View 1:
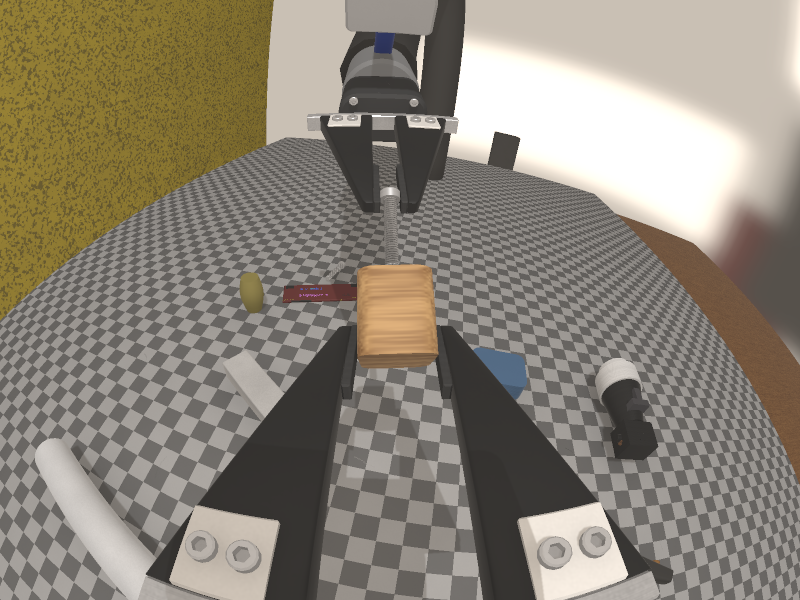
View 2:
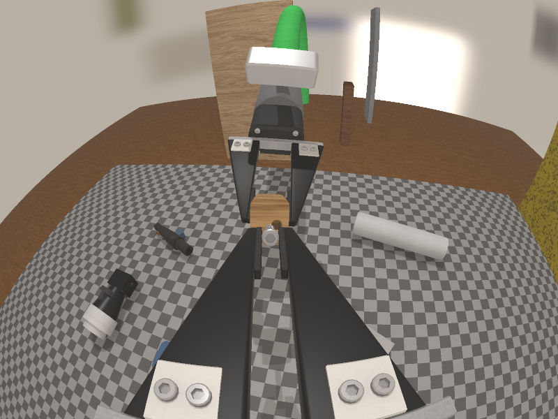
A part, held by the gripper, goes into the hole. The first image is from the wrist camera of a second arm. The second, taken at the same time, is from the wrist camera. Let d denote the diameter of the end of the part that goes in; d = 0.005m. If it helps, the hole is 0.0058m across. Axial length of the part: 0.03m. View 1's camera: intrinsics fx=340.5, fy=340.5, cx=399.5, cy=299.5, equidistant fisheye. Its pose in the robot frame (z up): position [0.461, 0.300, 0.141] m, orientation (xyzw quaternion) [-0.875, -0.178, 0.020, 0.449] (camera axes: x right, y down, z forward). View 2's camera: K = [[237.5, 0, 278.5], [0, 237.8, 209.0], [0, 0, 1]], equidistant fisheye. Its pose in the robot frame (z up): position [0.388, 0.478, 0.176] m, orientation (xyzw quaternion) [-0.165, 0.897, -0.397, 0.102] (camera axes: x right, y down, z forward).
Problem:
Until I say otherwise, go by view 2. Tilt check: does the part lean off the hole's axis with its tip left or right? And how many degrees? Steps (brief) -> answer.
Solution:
Tip at [269, 228]
30 mm back along its center line: [270, 237]
If it were straight, that would be at [270, 243]
The difference has a component of 0.1 px right
At about 2.29 px/mm, that's 0.1 / 2.29 = 0.0 mm
Its tail end leans asin(0.0 / 30) = 0° that way
Answer: 0°

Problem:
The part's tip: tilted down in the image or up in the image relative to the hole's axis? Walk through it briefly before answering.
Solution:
Tip at [269, 228]
30 mm back along its center line: [270, 237]
If it were straight, that would be at [270, 243]
The difference has a component of 5.9 px up in the image
At about 2.2 px/mm, that's 5.9 / 2.2 = 2.7 mm
Its tail end leans asin(2.7 / 30) = 5° that way, so its tip points down in the image
Answer: down
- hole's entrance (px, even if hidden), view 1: [380, 285]
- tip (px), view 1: [391, 266]
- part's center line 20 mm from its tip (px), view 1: [390, 215]
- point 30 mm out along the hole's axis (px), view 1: [379, 211]
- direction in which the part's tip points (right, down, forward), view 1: [0.03, 0.97, -0.24]
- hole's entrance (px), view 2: [276, 225]
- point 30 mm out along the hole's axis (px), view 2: [278, 238]
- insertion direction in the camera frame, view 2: [-0.04, -0.14, 0.99]
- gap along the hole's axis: 7.3 mm
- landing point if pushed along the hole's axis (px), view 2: [269, 226]
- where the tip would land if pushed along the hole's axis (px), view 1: [392, 286]

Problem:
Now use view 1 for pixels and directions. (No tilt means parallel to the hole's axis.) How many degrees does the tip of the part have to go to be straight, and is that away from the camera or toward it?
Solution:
5°, toward the camera

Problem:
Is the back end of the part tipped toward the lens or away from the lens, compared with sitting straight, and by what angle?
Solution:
Toward the lens, 5°
